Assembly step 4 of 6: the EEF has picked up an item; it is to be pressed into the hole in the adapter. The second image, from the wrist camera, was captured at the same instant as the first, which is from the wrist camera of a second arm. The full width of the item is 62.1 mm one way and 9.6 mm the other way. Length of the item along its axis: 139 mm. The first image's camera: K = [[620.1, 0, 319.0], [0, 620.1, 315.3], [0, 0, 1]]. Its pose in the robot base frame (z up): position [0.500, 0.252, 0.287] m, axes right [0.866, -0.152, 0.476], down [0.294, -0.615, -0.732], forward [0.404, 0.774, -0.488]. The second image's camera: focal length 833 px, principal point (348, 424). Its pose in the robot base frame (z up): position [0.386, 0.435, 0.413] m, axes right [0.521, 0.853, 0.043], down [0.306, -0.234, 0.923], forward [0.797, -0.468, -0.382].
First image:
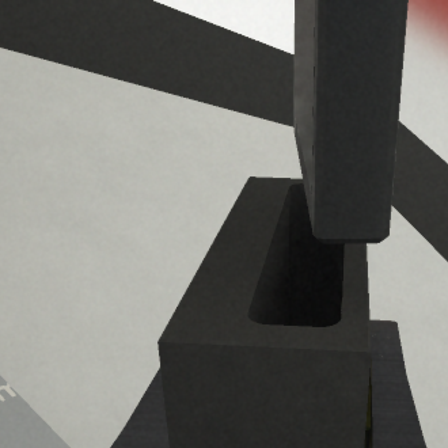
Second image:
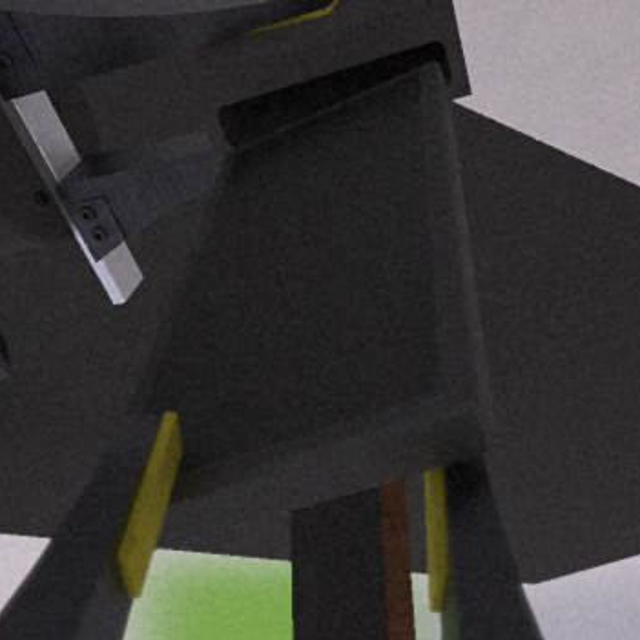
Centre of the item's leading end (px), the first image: (329, 176)
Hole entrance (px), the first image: (309, 236)
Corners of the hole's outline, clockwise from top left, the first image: (290, 183), (347, 185), (341, 328), (244, 323)
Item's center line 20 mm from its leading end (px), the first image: (333, 47)
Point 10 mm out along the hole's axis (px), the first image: (310, 180)
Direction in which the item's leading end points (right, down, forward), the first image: [-0.02, 0.88, 0.48]
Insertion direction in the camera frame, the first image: [-0.03, 0.88, 0.47]
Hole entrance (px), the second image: (331, 97)
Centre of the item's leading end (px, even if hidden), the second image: (333, 123)
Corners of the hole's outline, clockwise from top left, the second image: (213, 109), (443, 38), (453, 85), (230, 151)
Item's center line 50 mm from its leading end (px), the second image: (320, 208)
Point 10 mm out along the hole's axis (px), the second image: (329, 110)
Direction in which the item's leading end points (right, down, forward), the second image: [0.04, -0.65, 0.76]
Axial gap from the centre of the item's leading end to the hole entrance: 10.8 mm
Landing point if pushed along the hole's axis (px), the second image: (335, 109)
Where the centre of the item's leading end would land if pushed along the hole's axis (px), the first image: (327, 237)

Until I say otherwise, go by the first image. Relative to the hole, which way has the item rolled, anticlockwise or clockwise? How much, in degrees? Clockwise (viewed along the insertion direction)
Anticlockwise, 7 degrees

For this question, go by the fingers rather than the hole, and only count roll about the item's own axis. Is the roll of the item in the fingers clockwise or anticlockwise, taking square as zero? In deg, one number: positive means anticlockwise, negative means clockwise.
26

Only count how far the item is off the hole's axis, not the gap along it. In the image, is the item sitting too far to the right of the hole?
Yes

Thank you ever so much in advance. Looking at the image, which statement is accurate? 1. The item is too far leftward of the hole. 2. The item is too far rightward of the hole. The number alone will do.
2

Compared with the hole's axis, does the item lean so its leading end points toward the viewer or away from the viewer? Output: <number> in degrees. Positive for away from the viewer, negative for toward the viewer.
0
